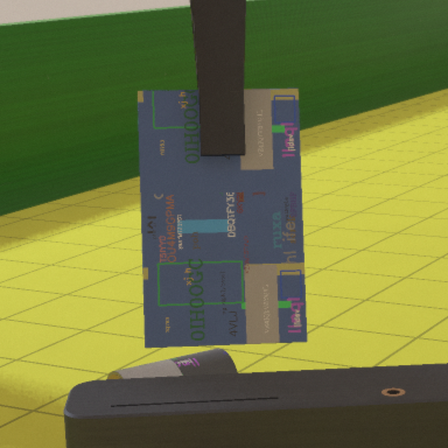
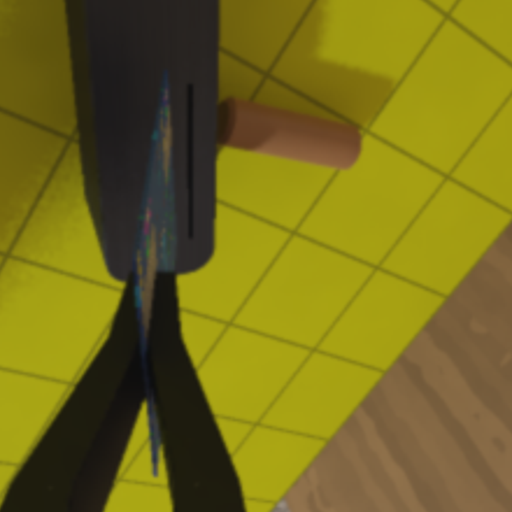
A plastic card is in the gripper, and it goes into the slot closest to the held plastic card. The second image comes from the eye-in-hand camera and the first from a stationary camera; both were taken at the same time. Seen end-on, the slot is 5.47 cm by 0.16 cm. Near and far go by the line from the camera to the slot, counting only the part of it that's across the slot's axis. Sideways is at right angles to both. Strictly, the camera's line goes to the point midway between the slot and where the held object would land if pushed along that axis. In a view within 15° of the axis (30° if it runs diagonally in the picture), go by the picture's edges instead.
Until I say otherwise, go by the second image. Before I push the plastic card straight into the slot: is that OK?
No. Swing the plastic card's tail end 15 deg right and 8 deg to the far side, pivoting on its tip. Move the plastic card 4 mm right and 14 mm to the far side. Then slide it straight in.
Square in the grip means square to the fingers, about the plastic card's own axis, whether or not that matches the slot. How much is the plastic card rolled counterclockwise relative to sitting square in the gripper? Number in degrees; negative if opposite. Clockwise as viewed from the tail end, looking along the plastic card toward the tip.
0
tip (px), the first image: (226, 345)
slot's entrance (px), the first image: (194, 402)
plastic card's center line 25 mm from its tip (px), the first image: (224, 270)
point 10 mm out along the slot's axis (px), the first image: (193, 373)
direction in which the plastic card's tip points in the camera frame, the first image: [0.04, 1.00, -0.06]
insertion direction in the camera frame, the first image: [0.02, 0.97, 0.23]
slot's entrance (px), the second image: (190, 166)
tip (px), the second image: (170, 161)
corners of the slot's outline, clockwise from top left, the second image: (187, 86), (192, 85), (192, 236), (188, 237)
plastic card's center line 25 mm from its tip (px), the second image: (165, 207)
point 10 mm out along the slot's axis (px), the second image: (199, 181)
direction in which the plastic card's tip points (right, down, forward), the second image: [-0.02, -0.55, 0.84]
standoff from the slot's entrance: 16 mm
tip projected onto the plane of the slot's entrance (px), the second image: (157, 137)
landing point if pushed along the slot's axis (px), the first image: (228, 390)
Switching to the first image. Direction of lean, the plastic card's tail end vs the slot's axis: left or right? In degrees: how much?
1 deg right
